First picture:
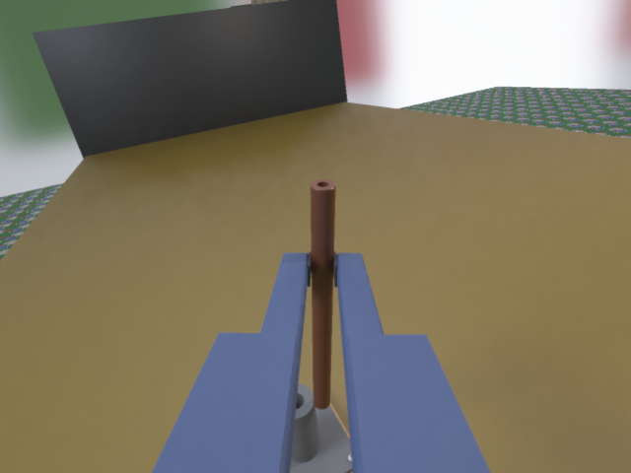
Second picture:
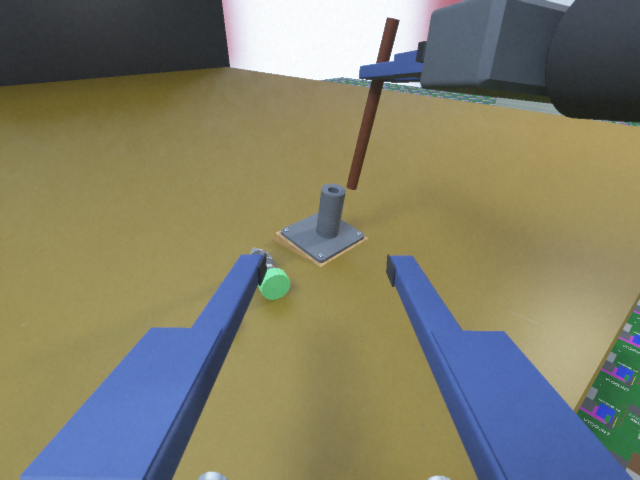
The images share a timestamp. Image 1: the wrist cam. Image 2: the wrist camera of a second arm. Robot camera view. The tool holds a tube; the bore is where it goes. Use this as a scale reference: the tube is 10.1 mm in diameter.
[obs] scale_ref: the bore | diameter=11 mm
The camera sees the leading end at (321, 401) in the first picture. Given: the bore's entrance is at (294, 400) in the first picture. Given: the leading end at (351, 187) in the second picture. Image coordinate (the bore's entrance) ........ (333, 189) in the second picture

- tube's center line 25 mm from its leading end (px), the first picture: (321, 373)
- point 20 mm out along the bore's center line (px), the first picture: (291, 379)
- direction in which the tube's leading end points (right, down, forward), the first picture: [0.00, 0.84, 0.54]
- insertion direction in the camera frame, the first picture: [0.08, 0.83, 0.56]
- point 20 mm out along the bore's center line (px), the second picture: (336, 170)
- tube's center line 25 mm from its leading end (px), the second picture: (357, 163)
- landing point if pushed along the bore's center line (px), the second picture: (350, 190)
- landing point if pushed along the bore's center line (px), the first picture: (322, 405)
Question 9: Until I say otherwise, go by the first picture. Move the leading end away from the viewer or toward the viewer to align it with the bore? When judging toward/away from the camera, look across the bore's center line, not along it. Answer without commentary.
away
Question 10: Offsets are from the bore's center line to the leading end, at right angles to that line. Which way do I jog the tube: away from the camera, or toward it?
away
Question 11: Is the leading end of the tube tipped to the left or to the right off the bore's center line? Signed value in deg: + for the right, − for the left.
-4
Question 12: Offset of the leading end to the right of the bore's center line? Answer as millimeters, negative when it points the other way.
15.6
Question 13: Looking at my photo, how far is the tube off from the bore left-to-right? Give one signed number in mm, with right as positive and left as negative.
+15.6 mm
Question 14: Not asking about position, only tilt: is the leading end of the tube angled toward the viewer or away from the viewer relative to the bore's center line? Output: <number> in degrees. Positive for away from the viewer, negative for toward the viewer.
0
